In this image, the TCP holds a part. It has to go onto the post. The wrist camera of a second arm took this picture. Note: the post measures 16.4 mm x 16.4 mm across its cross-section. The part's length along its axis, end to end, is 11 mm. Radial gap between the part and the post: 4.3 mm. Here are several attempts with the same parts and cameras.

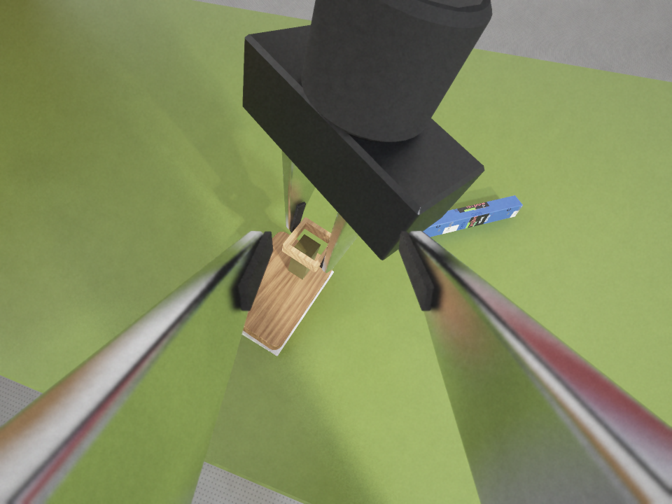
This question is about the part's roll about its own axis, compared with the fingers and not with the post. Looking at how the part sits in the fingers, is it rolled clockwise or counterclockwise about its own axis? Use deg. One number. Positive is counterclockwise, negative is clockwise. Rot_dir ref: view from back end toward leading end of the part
19

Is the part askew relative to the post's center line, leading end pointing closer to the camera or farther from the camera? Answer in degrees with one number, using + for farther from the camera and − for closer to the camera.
0

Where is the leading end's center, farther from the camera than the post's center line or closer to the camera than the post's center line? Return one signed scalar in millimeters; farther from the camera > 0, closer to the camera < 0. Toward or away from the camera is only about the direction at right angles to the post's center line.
-0.8

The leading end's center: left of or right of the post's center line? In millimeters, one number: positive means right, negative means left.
1.8
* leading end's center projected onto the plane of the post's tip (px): [308, 247]

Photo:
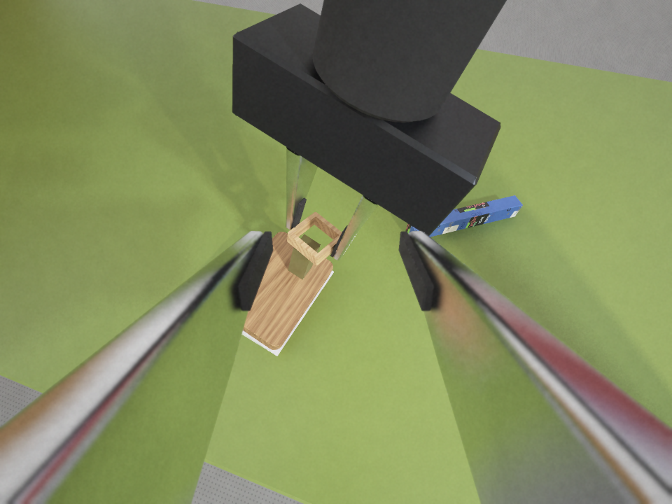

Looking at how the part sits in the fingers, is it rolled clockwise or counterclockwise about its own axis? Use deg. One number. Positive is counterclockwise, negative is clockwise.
-12

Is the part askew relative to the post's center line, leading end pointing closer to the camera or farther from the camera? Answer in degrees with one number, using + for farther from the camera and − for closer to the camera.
-6

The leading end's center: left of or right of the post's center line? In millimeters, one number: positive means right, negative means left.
5.1
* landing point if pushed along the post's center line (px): [313, 247]
